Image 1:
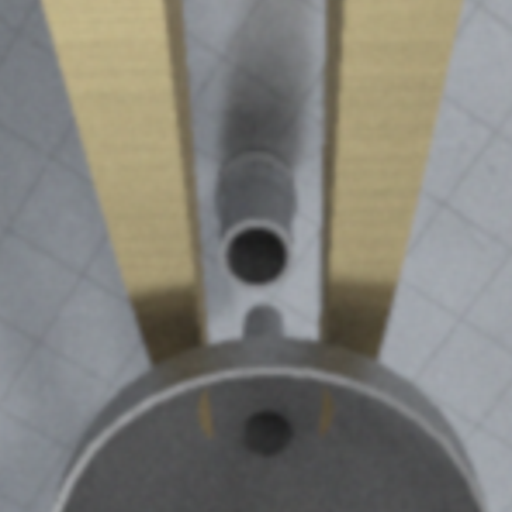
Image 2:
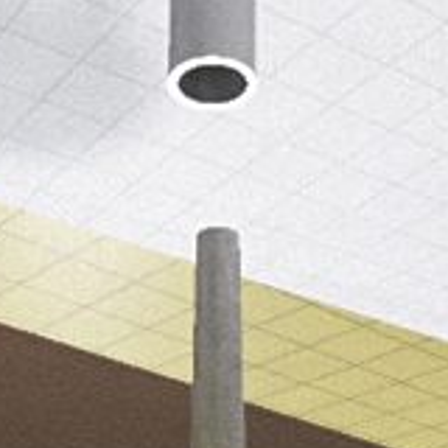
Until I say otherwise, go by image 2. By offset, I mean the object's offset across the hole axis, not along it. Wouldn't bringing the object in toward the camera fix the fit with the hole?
Yes
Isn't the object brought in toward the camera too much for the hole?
No
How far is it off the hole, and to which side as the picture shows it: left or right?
0.9 mm to the right
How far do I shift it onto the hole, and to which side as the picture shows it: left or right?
0.9 mm to the left
